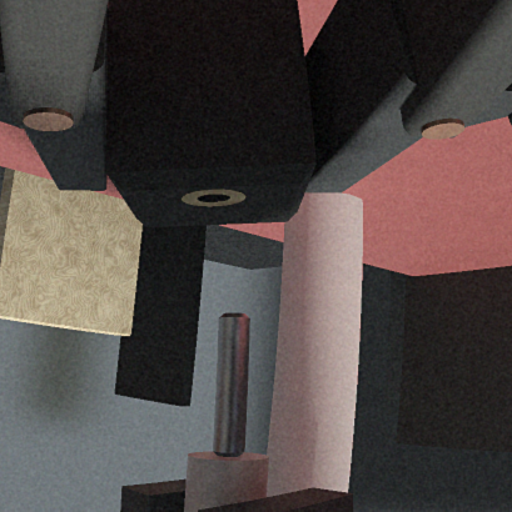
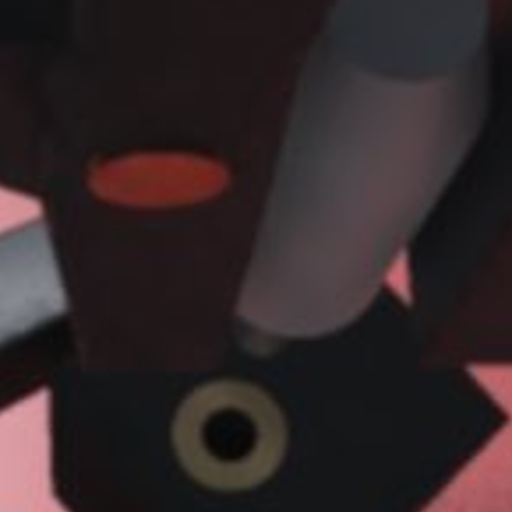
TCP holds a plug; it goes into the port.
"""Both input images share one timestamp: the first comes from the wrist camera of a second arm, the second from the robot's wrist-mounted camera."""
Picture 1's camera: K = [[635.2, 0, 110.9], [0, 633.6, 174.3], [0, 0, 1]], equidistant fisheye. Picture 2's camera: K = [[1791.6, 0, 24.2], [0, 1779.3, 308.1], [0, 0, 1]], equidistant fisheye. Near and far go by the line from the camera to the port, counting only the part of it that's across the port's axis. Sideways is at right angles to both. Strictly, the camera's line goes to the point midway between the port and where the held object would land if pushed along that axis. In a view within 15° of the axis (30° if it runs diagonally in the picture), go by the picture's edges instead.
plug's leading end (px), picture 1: [234, 313]
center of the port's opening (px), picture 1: [213, 198]
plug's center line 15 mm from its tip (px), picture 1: [229, 432]
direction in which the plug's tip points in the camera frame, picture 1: [0.06, -0.95, 0.32]
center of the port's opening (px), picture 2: [229, 435]
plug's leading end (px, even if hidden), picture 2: [260, 328]
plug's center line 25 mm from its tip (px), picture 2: [313, 209]
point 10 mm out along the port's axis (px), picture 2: [242, 399]
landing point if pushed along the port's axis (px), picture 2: [240, 387]
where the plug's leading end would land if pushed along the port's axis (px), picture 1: [231, 203]

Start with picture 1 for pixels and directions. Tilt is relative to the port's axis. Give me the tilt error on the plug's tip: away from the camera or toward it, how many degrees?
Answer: Away from the camera, 2°

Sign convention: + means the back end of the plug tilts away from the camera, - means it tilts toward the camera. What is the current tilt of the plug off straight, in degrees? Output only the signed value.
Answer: -2

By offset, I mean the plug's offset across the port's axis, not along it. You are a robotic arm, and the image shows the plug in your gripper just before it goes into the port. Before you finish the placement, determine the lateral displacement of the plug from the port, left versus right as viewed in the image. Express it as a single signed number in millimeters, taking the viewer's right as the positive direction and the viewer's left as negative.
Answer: +2.2 mm

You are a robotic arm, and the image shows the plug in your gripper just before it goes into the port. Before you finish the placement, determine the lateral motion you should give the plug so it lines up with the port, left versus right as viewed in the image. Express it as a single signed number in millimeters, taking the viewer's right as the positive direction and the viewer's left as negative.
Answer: -2.2 mm

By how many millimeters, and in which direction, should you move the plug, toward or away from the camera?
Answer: 2.9 mm toward the camera

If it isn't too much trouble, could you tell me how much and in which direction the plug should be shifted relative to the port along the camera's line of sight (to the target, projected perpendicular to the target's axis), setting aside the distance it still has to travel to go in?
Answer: 2.9 mm toward the camera

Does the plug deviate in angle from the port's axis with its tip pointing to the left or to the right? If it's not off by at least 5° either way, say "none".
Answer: none

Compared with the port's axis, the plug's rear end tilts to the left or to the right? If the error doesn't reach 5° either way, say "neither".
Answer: neither

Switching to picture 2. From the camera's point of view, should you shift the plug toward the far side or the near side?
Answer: The near side

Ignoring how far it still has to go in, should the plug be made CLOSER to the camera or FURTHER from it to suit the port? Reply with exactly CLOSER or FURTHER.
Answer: CLOSER
